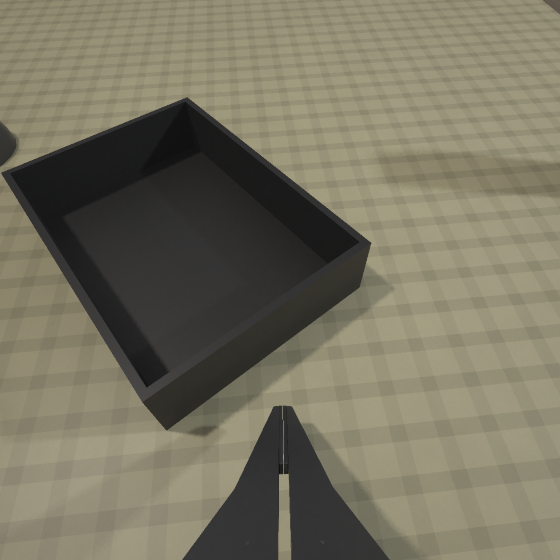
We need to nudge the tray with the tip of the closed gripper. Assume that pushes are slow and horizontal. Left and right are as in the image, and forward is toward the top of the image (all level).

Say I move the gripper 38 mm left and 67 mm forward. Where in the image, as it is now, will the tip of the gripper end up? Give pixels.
(209, 281)

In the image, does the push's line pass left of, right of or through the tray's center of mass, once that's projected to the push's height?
Through it

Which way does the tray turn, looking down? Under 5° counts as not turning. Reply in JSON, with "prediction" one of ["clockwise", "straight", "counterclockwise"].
{"prediction": "straight"}

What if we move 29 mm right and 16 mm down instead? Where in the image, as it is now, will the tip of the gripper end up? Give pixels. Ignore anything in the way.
(348, 420)

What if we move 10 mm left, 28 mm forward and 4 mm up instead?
(261, 344)
